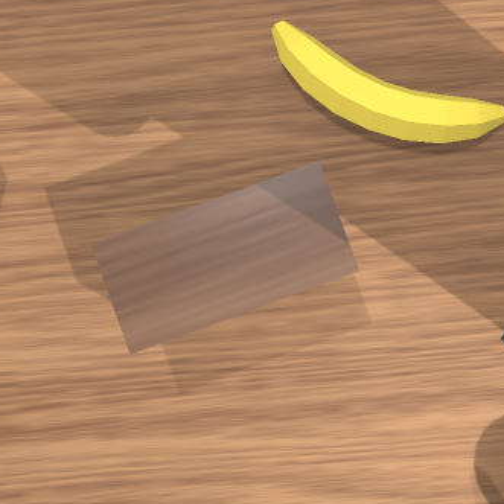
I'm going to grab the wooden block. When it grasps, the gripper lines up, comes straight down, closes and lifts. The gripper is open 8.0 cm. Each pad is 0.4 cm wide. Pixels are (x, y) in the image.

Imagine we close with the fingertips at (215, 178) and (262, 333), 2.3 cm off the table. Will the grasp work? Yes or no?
Yes
